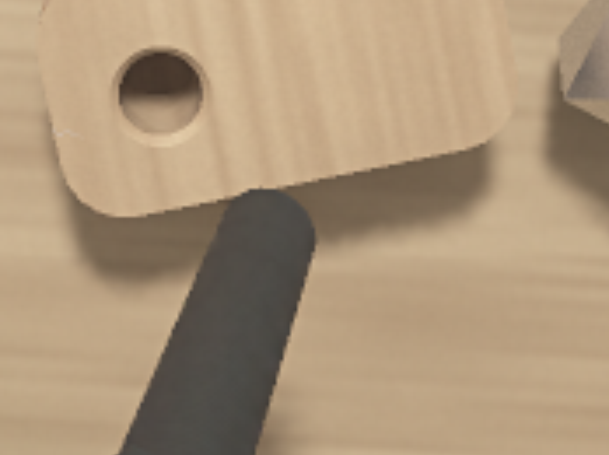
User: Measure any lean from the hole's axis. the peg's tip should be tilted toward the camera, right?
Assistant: no
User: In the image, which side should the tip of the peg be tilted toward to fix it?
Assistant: Left
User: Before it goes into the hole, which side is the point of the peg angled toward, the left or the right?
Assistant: It's angled toward the right.
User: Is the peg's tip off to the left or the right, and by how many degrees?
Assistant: The right, 17°
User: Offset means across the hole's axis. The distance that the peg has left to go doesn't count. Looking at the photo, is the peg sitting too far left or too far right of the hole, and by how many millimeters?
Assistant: Too far right, 9.2 mm
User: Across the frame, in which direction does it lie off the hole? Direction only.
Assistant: right
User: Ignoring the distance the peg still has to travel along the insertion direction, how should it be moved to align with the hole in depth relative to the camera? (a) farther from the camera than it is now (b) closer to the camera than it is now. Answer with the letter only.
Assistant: b
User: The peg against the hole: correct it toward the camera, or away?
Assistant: toward the camera
